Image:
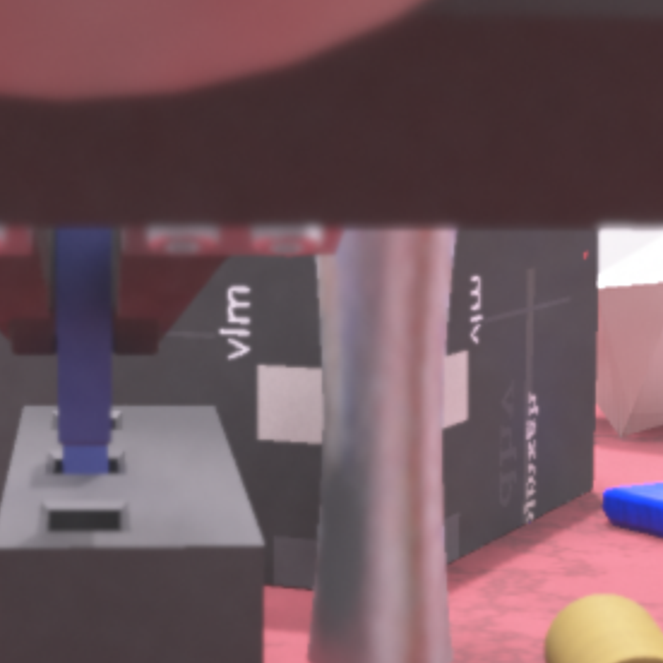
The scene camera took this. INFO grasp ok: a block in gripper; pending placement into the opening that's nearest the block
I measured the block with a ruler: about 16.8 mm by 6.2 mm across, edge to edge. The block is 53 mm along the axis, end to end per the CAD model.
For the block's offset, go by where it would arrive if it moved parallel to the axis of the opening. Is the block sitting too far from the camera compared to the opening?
No
